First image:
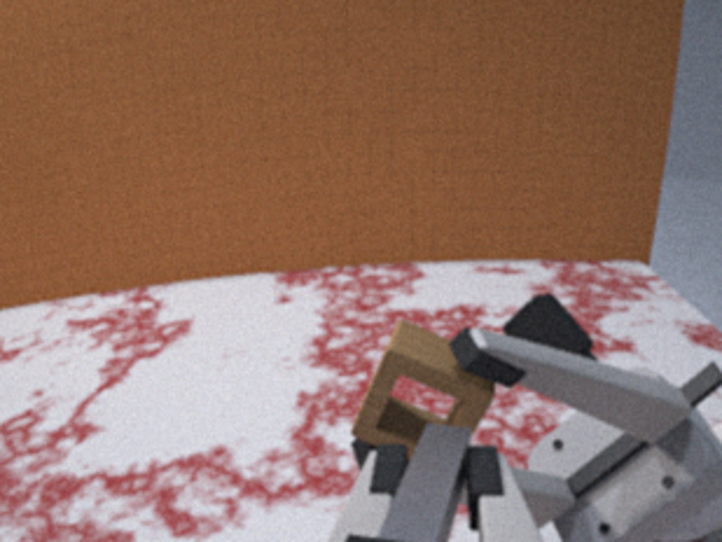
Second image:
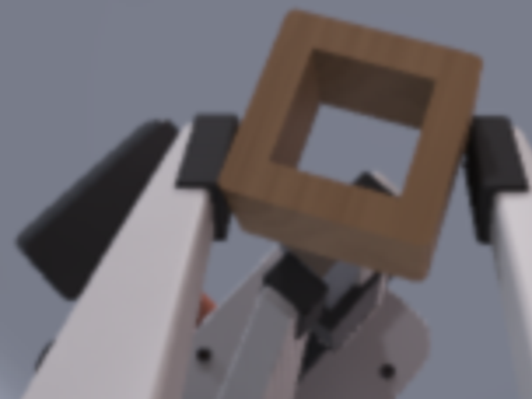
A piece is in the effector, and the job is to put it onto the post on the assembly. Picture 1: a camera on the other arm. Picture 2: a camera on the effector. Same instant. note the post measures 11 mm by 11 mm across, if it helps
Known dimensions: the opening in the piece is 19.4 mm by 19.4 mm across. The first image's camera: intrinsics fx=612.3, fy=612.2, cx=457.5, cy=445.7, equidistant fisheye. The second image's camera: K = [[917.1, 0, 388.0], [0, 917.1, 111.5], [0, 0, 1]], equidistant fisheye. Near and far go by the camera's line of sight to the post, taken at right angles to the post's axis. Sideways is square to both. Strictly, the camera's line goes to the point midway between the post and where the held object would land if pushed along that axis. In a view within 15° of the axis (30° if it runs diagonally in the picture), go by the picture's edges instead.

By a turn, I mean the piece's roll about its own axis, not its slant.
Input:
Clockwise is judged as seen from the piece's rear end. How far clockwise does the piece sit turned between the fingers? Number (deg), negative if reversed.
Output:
17
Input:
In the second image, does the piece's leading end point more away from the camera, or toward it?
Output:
away
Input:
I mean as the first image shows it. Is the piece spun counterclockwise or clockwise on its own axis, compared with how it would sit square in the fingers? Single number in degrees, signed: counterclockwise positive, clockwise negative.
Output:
17
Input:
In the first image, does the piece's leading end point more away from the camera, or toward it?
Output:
toward
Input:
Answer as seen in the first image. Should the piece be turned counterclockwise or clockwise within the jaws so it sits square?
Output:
clockwise
